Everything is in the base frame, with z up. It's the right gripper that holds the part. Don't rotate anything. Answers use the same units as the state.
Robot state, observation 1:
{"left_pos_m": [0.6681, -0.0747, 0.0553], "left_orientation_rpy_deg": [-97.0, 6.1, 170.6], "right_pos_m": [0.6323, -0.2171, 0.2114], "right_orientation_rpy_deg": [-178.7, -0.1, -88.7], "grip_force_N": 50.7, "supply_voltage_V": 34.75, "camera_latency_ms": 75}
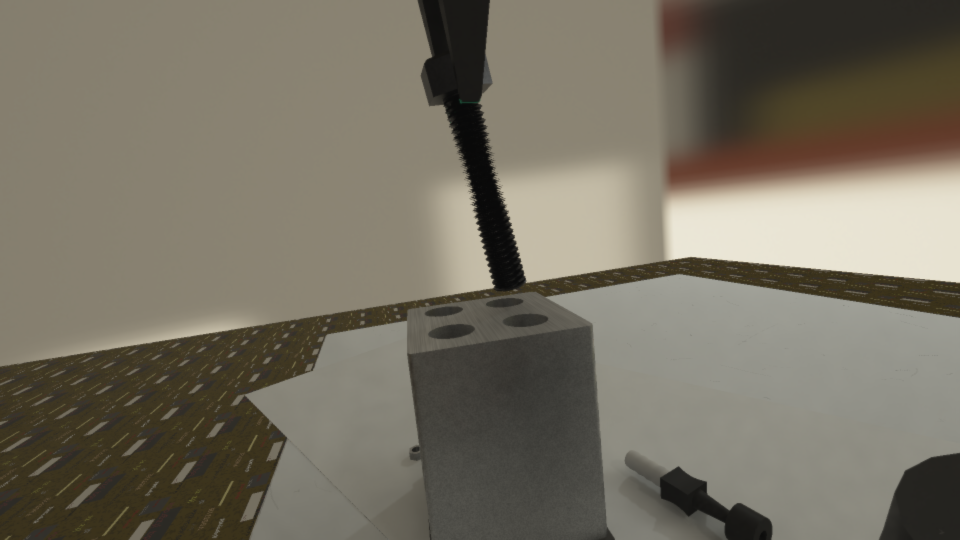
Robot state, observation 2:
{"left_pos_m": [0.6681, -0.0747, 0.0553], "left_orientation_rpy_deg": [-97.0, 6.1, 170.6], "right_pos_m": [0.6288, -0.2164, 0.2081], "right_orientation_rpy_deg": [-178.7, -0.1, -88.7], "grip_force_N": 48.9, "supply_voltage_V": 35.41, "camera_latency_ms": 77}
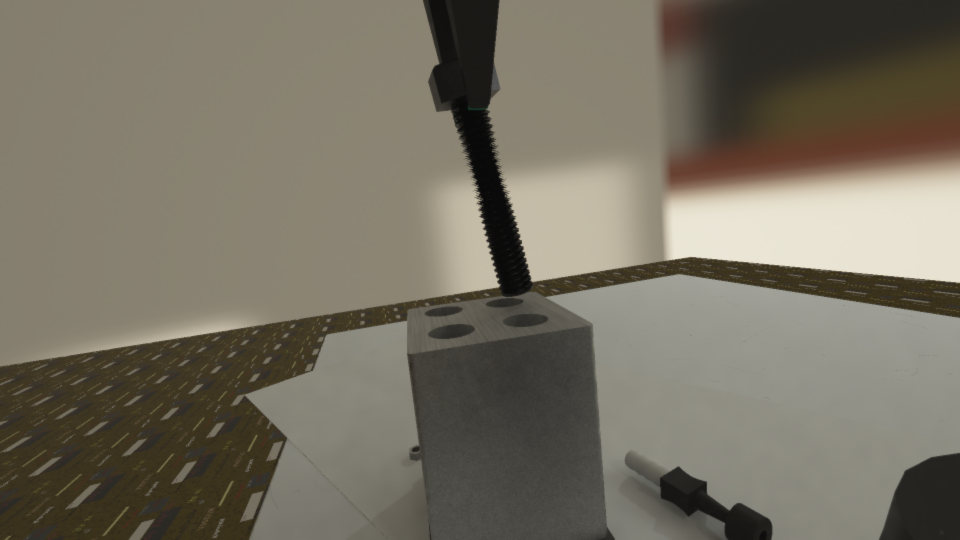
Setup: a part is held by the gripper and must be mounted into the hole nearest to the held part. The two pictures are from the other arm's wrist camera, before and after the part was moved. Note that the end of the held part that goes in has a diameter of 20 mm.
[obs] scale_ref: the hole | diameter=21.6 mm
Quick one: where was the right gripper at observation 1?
[0.6323, -0.2171, 0.2114]
